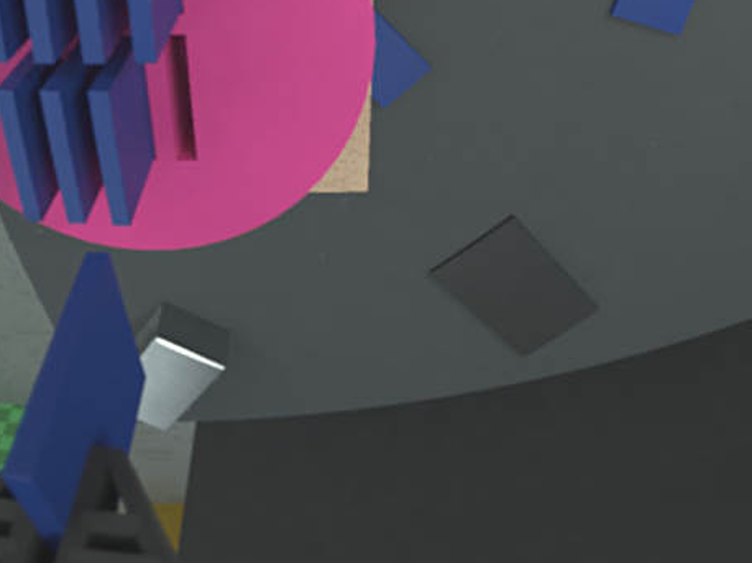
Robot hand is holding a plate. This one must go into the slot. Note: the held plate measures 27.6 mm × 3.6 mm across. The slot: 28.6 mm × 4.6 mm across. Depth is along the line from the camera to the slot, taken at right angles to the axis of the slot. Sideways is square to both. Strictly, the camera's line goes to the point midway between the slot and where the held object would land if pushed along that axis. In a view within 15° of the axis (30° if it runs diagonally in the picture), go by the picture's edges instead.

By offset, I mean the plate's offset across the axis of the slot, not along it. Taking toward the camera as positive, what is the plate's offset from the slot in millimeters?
-15.0 mm
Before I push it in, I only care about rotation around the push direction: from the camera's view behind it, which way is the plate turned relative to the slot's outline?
Counterclockwise
